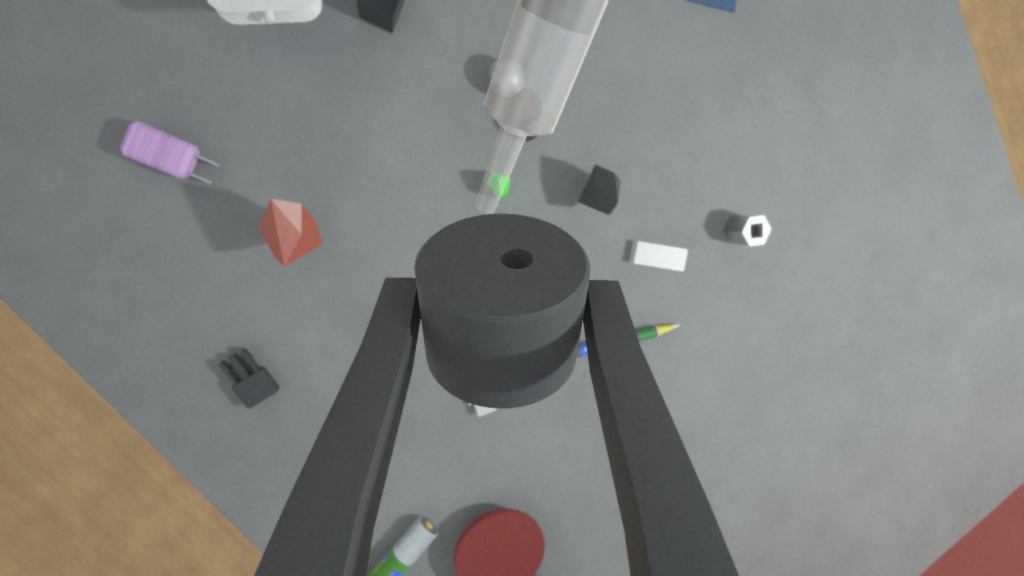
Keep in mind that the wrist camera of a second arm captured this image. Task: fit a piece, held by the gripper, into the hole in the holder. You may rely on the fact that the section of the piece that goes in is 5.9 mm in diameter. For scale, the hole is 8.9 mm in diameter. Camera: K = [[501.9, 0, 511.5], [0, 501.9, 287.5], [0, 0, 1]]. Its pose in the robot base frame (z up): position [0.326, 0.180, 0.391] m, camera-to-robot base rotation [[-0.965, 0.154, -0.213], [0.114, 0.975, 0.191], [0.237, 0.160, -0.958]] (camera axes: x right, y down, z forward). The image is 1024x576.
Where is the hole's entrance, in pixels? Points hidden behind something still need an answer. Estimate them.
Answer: (516, 258)
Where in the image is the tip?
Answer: (484, 208)
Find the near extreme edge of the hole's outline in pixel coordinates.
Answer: (516, 268)
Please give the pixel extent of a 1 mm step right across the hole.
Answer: 3.8
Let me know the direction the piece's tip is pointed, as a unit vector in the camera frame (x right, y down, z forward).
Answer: [-0.34, 0.75, 0.57]
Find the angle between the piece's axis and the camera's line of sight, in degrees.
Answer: 63 degrees
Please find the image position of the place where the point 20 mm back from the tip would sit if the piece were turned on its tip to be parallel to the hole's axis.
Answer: (483, 127)
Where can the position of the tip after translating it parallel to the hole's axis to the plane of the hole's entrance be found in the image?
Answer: (485, 261)
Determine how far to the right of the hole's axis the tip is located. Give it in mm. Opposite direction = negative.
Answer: -8.1
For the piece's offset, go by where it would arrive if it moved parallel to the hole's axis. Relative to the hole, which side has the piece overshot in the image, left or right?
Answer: Left
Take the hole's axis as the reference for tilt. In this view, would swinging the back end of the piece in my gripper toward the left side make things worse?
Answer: No
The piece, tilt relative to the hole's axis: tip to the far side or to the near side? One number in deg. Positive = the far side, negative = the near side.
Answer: -3
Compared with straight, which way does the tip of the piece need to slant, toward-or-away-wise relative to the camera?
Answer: Away from the camera
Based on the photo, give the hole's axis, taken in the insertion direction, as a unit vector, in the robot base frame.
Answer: [0.00, 0.86, -0.51]
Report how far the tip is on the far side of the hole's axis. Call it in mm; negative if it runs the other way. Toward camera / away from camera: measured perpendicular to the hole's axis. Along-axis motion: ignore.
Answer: -1.3
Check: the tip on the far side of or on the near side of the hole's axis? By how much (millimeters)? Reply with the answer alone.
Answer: Near side, 1.3 mm
